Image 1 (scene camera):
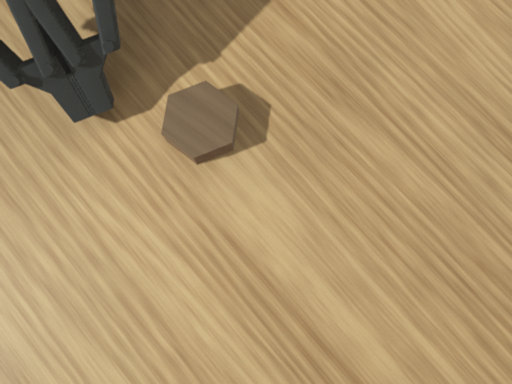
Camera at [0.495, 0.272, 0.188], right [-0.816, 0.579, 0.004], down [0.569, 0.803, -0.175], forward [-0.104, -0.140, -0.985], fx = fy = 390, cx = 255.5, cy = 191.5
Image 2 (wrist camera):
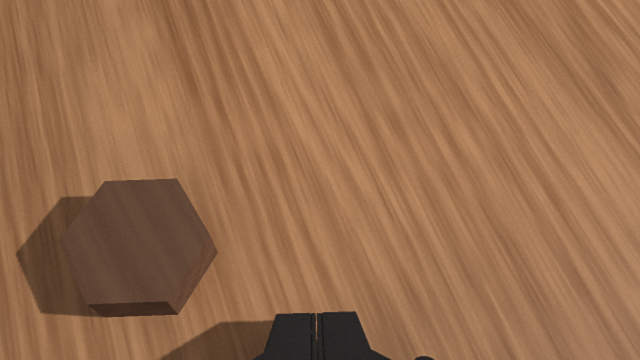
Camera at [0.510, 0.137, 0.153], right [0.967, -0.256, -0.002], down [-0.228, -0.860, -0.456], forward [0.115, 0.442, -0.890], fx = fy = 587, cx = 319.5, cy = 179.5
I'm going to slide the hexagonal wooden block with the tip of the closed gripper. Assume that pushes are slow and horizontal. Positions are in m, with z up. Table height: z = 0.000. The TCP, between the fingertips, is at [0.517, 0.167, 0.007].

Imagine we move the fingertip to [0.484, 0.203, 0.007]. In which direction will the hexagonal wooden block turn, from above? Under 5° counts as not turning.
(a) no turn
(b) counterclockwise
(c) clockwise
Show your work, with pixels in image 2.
The push goes from [316, 339] to [163, 240].
In image 2, it goes mostly left.
The center of mass is at [141, 247].
The push's line passes above the center of mass.
Pushing left, above the center of mass, turns it counterclockwise.
Answer: b

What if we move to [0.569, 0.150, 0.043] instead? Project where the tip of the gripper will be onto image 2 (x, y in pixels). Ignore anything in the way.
[610, 317]
